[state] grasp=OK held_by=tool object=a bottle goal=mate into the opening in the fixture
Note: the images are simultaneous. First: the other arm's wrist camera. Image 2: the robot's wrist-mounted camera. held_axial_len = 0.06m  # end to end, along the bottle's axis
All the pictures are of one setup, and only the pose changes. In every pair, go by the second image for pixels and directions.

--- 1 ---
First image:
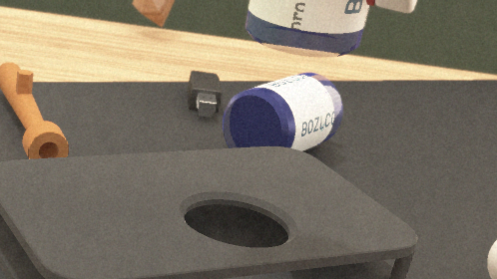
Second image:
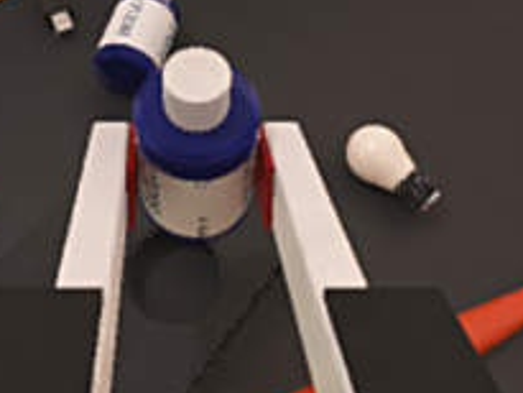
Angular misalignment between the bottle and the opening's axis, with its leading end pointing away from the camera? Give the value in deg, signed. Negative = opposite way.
1
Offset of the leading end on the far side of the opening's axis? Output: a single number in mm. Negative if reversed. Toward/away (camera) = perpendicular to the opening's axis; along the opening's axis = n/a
-0.7
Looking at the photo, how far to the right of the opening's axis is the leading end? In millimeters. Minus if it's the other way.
6.4
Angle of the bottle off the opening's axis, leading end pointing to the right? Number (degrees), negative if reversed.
1
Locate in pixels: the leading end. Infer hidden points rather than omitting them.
[195, 194]
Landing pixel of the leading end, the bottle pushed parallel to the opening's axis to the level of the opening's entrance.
[192, 272]

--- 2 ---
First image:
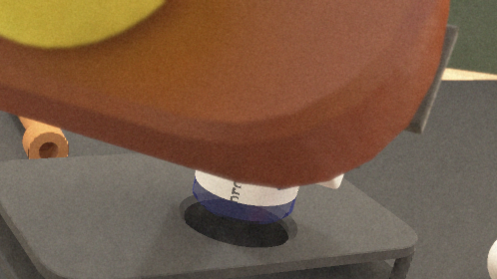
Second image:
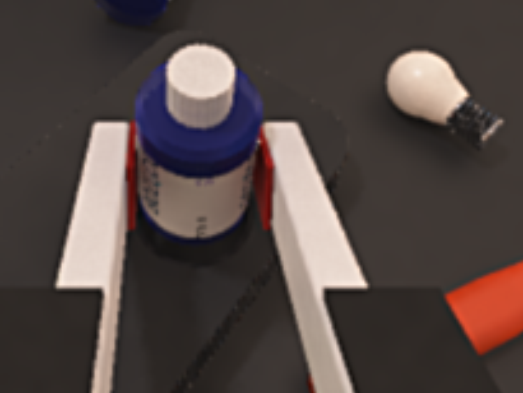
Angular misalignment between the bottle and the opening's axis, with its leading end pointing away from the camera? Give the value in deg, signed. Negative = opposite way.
0
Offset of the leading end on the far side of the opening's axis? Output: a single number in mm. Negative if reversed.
0.0
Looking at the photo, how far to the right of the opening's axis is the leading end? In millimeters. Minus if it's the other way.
0.0
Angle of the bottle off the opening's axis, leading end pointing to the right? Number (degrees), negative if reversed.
0
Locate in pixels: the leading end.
[193, 196]
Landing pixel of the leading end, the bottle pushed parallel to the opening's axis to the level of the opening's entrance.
[192, 205]
